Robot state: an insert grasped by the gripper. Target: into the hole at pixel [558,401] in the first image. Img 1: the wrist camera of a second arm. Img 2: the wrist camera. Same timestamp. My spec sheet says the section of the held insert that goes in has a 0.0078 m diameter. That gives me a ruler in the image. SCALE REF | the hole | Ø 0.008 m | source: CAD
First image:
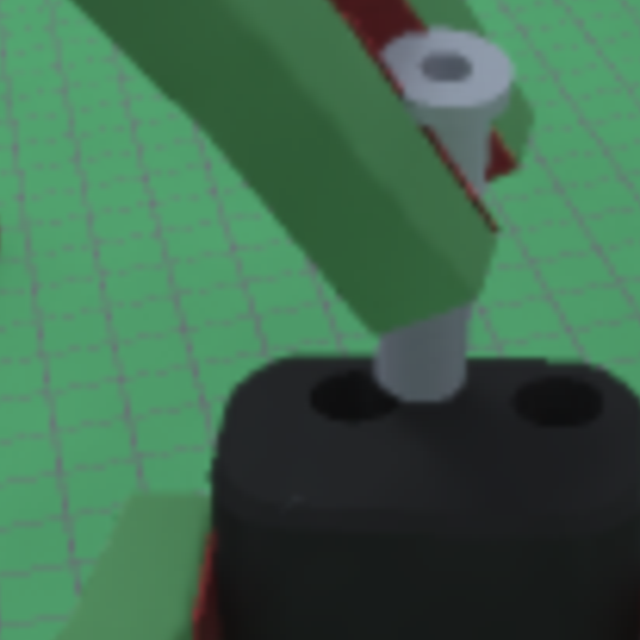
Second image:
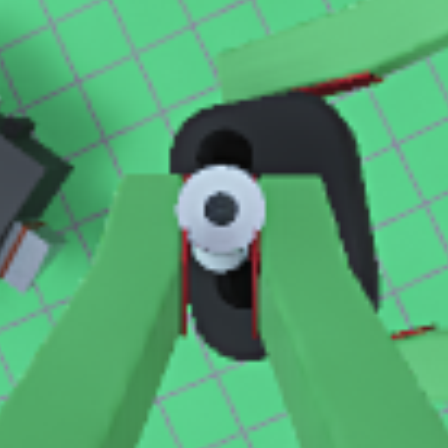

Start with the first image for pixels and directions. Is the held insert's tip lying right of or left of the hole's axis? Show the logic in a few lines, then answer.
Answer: Leading end at (420, 371), hole at (558, 401)
Gap along the axis ≈ 1.3 mm
Pushed straight in, it lands at (420, 384)
Its miss has a component of 138.3 px left
Scale that way ≈ 11.5 px/mm
Offset = 138.3 / 11.5 = 12.0 mm
Final answer: Left

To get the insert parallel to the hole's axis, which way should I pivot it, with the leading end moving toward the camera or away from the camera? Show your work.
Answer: Leading end at (420, 371)
30 mm back along its center line: (444, 90)
If it were straight, that would be at (418, 55)
The difference has a component of 28.2 px toward the camera
At about 5.34 px/mm, that's 28.2 / 5.34 = 5.3 mm
Its back end leans asin(5.3 / 30) = 10° that way, so its leading end points away from the camera
Final answer: Toward

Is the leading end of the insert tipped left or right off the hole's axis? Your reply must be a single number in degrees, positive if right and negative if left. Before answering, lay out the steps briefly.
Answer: Leading end at (420, 371)
30 mm back along its center line: (444, 90)
If it were straight, that would be at (418, 55)
The difference has a component of 27.6 px right
At about 12.5 px/mm, that's 27.6 / 12.5 = 2.2 mm
Its back end leans asin(2.2 / 30) = 4° that way, so its leading end points left
Final answer: -4

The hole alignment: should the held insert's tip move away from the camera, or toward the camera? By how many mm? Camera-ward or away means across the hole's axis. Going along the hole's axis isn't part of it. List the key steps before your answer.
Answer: Leading end at (420, 371), hole at (558, 401)
Gap along the axis ≈ 1.3 mm
Pushed straight in, it lands at (420, 384)
Its miss has a component of 15.9 px away from the camera
Scale that way ≈ 6.32 px/mm
Offset = 15.9 / 6.32 = 2.5 mm
Final answer: Toward, 2.5 mm
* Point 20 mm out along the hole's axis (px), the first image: (564, 196)
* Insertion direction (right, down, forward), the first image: [0.00, 0.91, 0.42]
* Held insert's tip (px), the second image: (220, 243)
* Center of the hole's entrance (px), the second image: (224, 156)
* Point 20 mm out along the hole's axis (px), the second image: (200, 144)
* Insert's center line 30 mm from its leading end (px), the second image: (221, 211)
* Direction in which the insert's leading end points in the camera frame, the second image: [0.00, 0.35, 0.94]
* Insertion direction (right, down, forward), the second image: [0.16, 0.24, 0.96]
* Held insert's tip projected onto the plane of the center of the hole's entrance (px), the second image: (222, 243)

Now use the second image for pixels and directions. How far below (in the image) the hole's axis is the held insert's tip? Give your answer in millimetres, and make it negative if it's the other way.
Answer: 12.3

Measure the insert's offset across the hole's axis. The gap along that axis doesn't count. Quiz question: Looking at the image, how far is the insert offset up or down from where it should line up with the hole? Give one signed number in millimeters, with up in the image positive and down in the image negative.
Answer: -12.3 mm
